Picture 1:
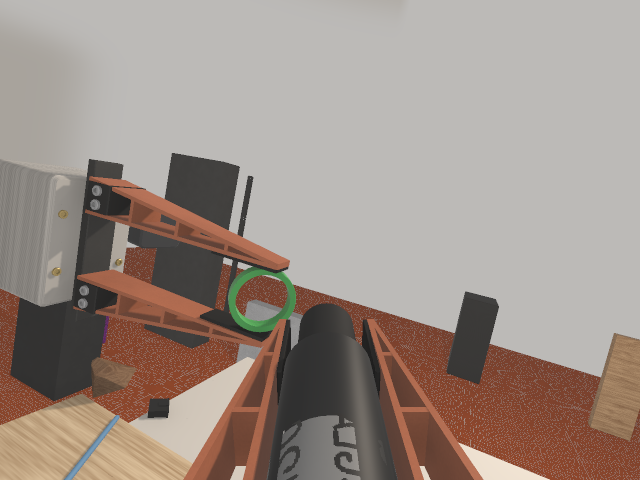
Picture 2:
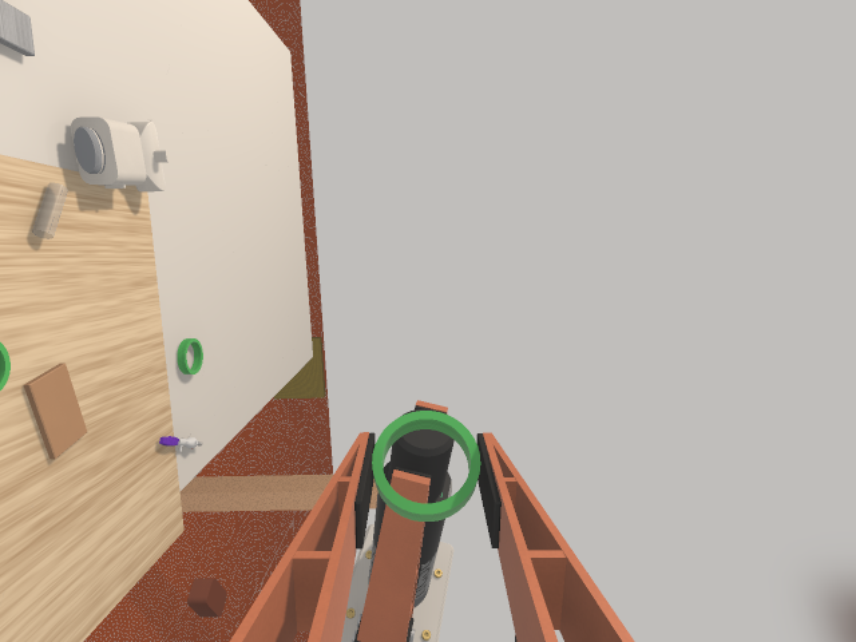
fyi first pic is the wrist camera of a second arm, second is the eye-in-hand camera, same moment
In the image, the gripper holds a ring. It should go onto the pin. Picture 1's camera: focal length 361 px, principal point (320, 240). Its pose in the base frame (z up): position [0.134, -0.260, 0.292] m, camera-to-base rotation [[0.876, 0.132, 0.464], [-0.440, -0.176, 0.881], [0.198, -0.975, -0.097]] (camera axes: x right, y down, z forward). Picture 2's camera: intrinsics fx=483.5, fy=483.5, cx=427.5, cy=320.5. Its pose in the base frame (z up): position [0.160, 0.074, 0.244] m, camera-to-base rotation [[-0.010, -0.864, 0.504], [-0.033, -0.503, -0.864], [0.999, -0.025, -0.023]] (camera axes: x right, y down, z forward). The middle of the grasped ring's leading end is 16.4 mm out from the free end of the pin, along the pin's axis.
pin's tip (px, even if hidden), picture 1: (326, 325)
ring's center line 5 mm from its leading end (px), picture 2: (426, 462)
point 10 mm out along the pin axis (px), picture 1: (326, 316)
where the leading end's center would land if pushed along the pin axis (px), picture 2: (420, 498)
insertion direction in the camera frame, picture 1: [0.00, 0.25, -0.97]
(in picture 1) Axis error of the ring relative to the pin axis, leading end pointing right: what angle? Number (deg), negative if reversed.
+16.1
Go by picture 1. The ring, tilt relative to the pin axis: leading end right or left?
right
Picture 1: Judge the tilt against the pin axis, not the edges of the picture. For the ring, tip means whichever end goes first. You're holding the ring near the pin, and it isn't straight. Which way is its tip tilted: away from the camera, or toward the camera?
toward
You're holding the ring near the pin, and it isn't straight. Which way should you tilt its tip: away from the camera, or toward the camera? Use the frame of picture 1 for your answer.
away
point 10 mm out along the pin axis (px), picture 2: (428, 411)
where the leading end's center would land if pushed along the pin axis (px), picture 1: (258, 315)
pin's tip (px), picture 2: (425, 428)
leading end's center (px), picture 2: (426, 468)
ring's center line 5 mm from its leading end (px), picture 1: (262, 297)
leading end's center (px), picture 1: (263, 301)
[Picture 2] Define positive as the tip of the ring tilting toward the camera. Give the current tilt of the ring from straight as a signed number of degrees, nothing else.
-16.5
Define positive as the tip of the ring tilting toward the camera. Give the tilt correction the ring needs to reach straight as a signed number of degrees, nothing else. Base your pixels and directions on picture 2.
16.5
